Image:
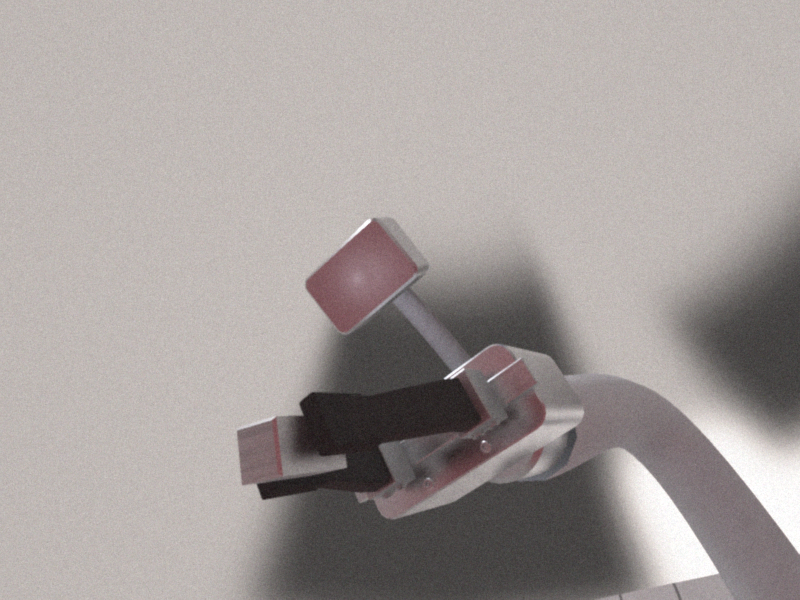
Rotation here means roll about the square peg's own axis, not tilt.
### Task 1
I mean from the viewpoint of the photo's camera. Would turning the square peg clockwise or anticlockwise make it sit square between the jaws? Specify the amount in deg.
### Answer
19 degrees anticlockwise
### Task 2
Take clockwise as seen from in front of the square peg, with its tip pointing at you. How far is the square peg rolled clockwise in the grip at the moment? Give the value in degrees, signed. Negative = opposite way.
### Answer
19
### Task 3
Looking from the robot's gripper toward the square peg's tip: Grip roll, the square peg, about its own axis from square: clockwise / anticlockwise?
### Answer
Anticlockwise
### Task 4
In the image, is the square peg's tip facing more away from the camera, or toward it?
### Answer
Toward
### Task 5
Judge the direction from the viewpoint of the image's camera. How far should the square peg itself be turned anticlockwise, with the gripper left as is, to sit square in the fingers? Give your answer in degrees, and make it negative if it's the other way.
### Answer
19
